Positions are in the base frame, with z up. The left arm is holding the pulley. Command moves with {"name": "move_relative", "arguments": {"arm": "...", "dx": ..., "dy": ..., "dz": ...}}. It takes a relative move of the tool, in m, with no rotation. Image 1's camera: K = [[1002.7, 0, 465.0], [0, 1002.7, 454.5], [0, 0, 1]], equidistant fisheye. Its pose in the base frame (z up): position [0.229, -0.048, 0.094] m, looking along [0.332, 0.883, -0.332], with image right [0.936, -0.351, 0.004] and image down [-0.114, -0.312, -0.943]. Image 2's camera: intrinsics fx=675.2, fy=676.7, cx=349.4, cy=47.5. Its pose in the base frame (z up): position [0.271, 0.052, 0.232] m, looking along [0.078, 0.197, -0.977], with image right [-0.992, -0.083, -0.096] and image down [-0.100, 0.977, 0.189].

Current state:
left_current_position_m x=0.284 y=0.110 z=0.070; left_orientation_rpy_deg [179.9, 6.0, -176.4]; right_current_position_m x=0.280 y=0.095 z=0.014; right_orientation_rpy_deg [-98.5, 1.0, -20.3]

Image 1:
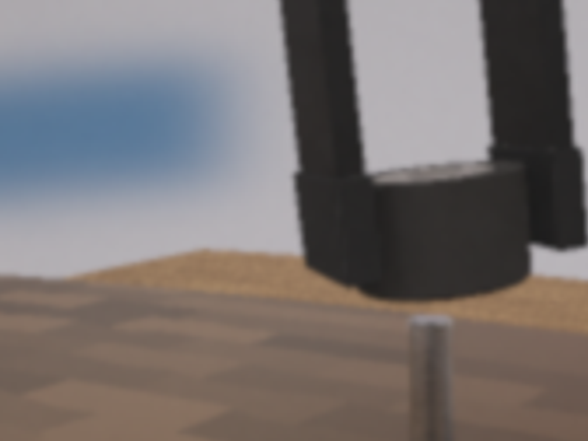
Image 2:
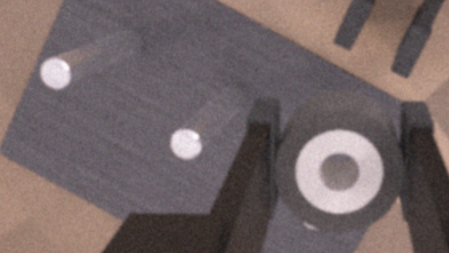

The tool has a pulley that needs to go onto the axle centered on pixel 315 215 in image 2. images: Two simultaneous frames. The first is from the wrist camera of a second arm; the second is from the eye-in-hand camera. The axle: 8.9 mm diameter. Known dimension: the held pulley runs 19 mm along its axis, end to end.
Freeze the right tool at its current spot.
{"name": "move_relative", "arguments": {"arm": "right", "dx": 0.000, "dy": 0.000, "dz": 0.000}}
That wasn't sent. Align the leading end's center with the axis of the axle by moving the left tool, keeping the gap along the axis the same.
{"name": "move_relative", "arguments": {"arm": "left", "dx": 0.006, "dy": 0.026, "dz": 0.000}}
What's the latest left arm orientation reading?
[179.9, 6.0, -176.4]
